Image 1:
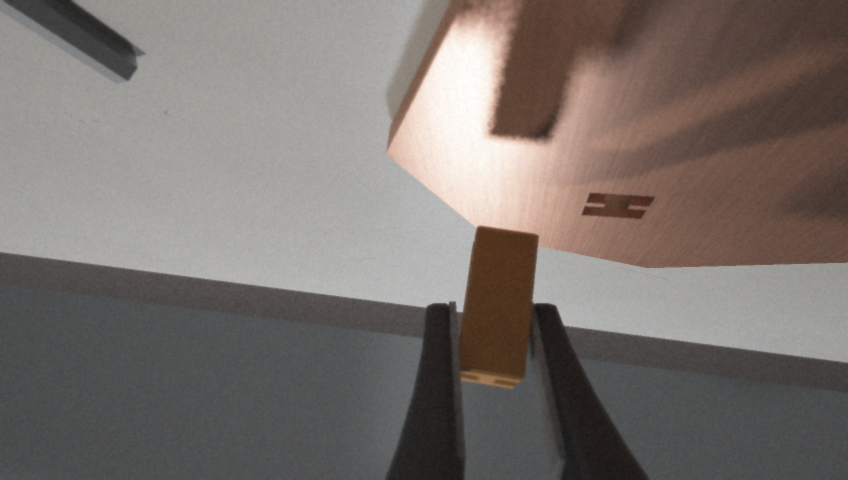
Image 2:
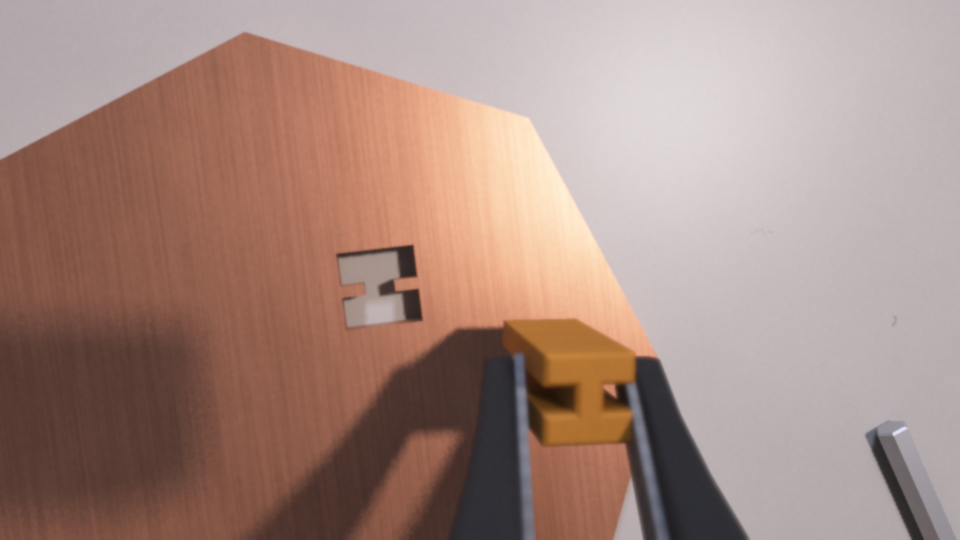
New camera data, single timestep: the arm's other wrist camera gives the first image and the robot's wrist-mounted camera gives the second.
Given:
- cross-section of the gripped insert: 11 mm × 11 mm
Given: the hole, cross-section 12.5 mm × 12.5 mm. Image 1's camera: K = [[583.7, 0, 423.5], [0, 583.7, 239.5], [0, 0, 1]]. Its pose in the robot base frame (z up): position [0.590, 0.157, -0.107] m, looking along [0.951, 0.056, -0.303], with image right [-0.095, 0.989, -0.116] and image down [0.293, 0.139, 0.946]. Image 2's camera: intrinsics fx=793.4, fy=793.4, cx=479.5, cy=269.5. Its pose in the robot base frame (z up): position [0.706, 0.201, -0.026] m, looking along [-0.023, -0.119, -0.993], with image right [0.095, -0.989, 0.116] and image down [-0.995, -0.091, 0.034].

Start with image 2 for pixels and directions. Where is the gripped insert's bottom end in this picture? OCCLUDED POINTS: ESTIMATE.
[538, 355]

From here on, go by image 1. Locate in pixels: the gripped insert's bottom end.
[504, 239]

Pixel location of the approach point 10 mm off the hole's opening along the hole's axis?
[615, 252]

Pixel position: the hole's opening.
[616, 206]

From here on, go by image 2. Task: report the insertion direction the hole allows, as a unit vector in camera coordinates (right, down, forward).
[-0.12, -0.03, 0.99]

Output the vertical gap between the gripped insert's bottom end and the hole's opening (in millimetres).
13.1

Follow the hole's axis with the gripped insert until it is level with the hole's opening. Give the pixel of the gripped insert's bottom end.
[523, 344]

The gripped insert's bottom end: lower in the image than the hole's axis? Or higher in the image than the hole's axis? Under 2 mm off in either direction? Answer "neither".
lower

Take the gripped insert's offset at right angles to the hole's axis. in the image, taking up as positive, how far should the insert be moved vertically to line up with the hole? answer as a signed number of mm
+9.5 mm

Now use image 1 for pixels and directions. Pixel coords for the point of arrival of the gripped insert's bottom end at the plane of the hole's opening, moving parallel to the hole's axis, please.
[509, 175]

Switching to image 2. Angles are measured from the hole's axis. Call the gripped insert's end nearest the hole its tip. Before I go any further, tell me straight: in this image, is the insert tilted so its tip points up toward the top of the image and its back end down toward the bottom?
Yes

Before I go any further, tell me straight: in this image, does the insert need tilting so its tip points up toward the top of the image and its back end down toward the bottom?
No

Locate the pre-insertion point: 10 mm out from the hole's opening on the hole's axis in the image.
[378, 291]

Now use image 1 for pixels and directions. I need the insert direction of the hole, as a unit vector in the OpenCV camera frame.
[0.12, -0.95, 0.30]

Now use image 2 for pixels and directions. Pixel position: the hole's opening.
[379, 287]

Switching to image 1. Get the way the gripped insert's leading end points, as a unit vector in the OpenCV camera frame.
[0.16, -0.92, 0.36]

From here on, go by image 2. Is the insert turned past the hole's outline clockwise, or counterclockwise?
clockwise

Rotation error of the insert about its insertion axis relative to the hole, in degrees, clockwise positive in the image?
+7

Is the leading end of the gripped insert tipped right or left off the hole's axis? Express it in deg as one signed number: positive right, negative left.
-3

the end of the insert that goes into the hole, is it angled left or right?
left

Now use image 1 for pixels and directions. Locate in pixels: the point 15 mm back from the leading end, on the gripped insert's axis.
[494, 317]

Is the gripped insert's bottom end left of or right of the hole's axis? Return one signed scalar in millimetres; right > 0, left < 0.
-21.1

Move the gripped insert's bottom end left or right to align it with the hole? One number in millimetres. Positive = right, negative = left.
21.1

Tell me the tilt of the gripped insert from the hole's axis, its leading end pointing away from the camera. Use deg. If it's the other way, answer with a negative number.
4
